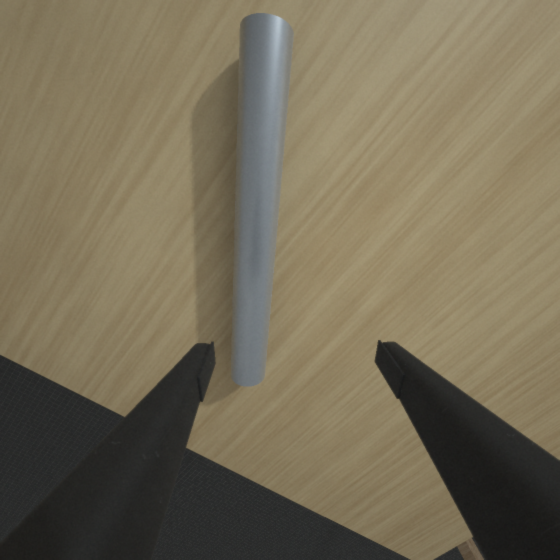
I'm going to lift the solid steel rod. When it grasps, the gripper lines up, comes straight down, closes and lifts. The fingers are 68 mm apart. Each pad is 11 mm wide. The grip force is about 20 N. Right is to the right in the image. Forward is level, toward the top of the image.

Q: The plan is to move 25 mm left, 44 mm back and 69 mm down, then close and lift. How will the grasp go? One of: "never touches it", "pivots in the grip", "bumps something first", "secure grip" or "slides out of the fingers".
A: pivots in the grip

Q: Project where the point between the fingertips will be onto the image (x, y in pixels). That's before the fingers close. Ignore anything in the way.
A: [252, 345]

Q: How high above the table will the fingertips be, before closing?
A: 10 mm
